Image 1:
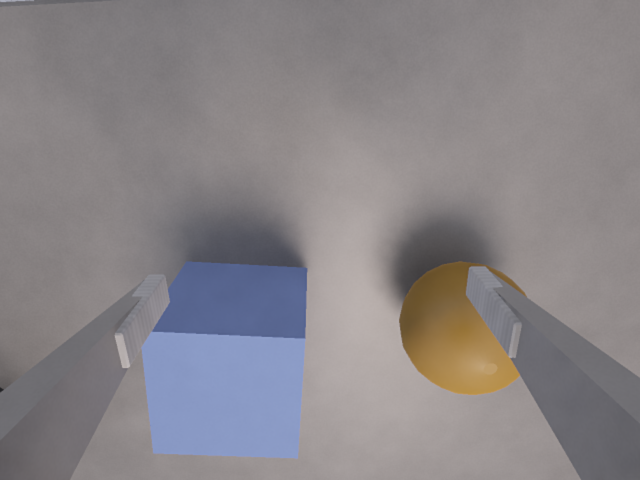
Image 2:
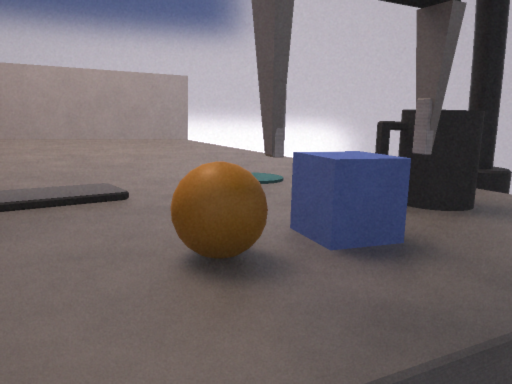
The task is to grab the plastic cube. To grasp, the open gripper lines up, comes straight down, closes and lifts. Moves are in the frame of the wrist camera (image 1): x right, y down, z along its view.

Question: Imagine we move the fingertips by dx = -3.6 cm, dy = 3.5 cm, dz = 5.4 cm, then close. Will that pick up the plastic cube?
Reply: Yes.

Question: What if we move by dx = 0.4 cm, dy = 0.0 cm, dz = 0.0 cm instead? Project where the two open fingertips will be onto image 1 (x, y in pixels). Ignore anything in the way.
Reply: [179, 288] and [478, 280]

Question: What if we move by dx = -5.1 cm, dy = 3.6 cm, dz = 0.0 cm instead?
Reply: [15, 395] and [315, 387]
